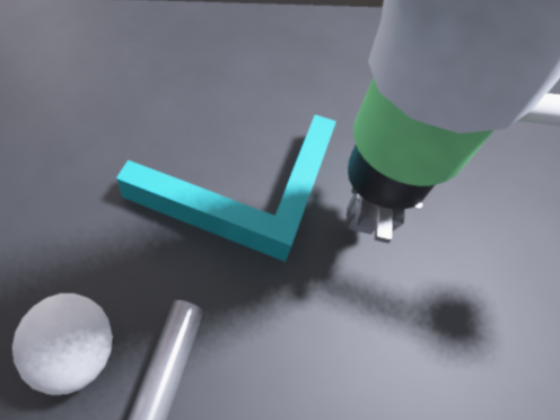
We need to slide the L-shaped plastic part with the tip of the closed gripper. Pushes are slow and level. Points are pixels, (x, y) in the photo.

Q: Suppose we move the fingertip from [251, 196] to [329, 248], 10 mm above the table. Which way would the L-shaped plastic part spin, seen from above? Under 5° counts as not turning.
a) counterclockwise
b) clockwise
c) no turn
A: c
